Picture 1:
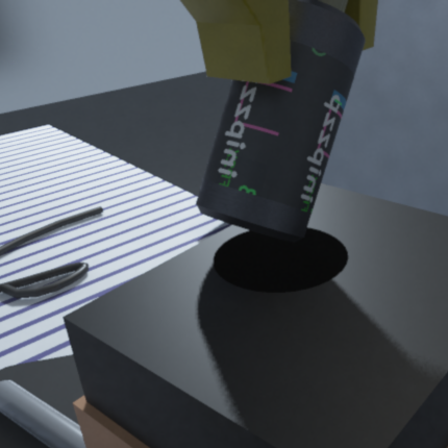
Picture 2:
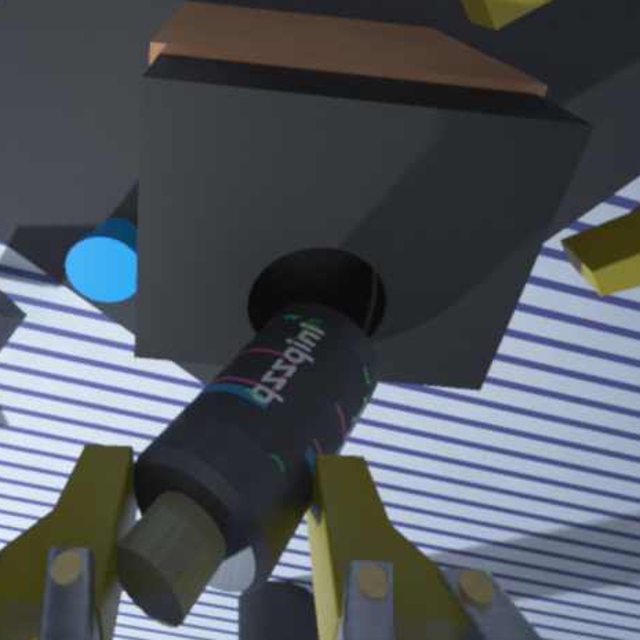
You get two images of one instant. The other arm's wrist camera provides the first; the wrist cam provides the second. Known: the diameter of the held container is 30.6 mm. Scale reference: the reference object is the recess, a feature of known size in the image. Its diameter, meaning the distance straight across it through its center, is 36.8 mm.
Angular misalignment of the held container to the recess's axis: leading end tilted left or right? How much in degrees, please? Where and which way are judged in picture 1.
21° left
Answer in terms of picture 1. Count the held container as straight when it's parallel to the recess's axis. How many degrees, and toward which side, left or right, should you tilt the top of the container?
21 degrees, left
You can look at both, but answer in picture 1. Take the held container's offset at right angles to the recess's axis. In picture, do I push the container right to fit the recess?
Yes
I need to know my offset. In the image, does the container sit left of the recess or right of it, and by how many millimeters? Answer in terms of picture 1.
Left of it, 8.3 mm
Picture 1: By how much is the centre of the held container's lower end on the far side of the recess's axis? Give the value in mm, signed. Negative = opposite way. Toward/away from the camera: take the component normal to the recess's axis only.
+3.9
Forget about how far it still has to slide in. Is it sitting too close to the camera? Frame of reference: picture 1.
No
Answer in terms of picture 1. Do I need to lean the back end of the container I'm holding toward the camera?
Yes.
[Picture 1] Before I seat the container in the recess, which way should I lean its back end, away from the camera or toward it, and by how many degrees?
Toward the camera, by 25 degrees.
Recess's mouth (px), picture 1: [280, 255]
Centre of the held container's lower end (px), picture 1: [247, 227]
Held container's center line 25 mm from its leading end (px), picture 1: [275, 138]
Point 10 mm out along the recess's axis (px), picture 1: [278, 222]
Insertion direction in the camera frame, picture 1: [0.04, 0.87, 0.48]
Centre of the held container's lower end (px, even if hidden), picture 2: [324, 351]
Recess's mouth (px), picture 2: [316, 306]
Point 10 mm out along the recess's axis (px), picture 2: [321, 331]
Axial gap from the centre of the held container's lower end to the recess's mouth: 7.2 mm
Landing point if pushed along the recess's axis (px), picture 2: [320, 333]
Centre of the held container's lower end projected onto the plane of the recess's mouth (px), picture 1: [249, 250]
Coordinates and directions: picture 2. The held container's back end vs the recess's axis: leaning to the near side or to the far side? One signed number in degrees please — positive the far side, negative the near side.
-11
